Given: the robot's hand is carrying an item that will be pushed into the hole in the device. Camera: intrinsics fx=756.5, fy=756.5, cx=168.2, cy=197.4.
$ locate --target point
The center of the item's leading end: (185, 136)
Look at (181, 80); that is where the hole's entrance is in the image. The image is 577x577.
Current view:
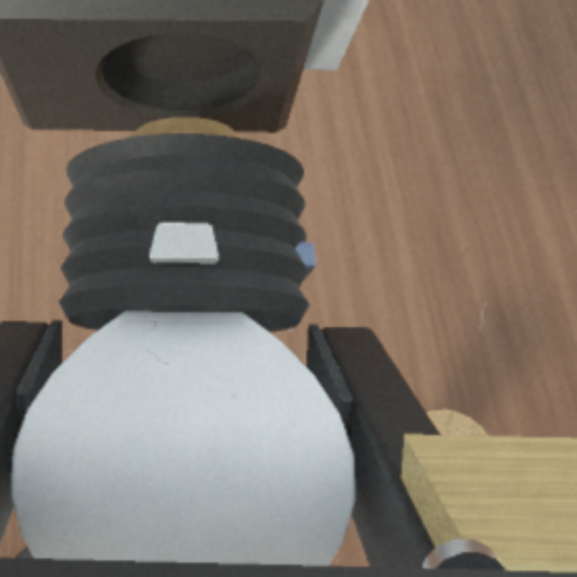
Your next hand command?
Tilt the item's back end 3° toward the camera, pivoting on its tip. Move the item 0.7 mm left and 2.7 mm toward the camera. Then push it straight in.
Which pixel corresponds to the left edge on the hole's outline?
(102, 79)
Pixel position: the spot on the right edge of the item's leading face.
(234, 137)
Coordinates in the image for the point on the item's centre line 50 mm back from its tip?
(182, 481)
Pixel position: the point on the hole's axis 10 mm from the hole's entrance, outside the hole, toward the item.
(180, 139)
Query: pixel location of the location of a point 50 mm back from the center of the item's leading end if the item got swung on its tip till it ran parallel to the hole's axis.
(179, 482)
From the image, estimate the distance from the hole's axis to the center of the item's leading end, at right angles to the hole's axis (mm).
2.7 mm
